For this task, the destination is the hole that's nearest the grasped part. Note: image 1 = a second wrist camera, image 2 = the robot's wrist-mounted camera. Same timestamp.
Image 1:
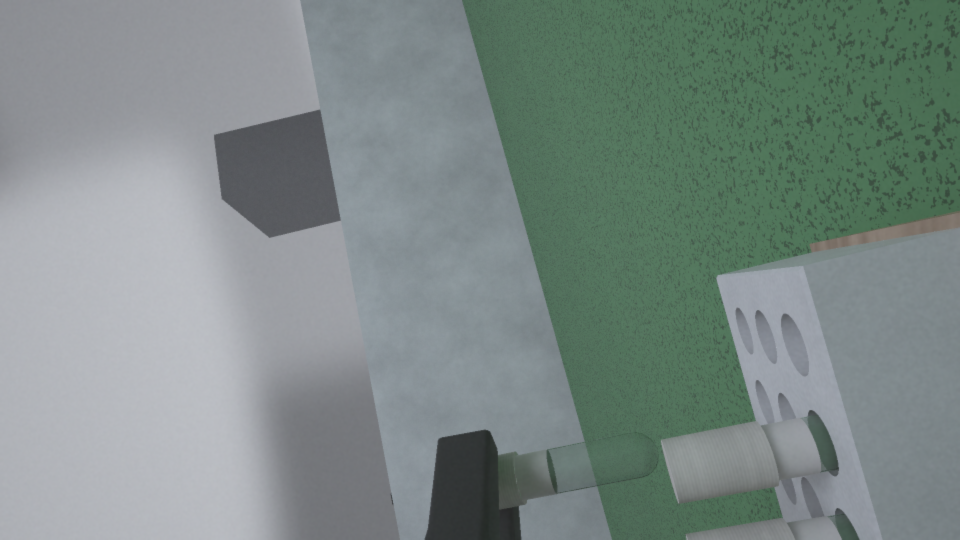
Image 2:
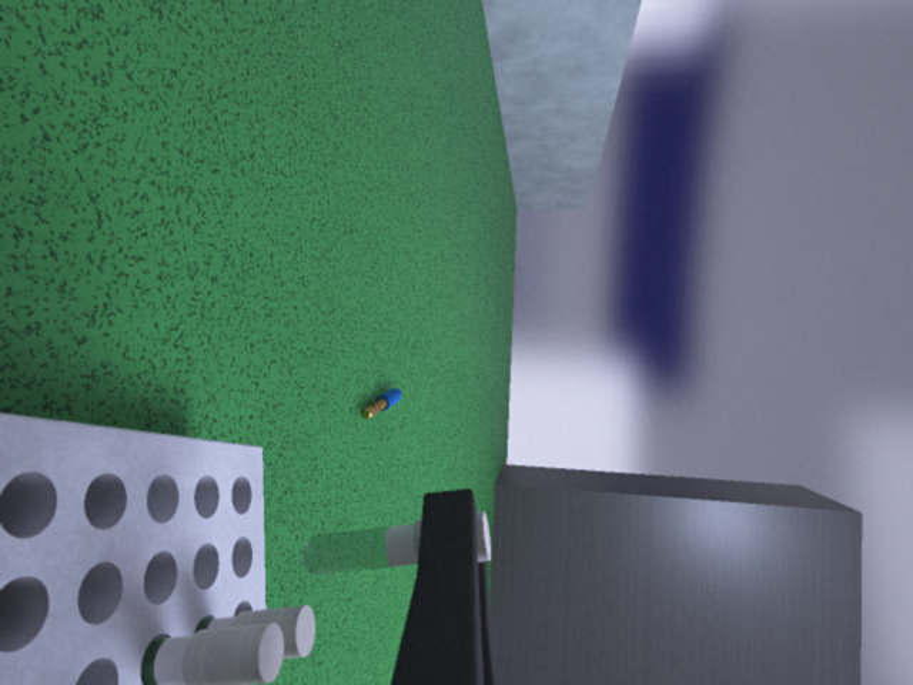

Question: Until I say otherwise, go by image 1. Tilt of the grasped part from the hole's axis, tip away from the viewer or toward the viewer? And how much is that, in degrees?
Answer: 0°

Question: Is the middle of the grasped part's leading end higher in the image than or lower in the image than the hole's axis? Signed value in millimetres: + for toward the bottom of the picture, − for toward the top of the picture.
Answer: 1

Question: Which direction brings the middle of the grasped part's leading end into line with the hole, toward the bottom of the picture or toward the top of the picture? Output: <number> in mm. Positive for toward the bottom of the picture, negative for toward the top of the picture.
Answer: -1
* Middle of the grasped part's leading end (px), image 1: (657, 450)
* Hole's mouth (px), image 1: (789, 420)
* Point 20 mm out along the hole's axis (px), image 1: (677, 442)
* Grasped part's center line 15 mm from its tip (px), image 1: (578, 466)
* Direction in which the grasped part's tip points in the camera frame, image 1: [0.95, -0.25, -0.18]
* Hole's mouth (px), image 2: (206, 565)
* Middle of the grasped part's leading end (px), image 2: (303, 556)
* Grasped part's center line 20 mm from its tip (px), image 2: (390, 546)
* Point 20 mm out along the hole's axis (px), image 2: (289, 556)
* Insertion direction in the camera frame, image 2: [-0.98, 0.15, 0.11]
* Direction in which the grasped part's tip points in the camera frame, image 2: [-0.98, 0.15, 0.12]
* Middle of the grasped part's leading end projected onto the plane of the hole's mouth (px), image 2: (204, 567)
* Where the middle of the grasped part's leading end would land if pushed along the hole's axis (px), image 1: (791, 424)
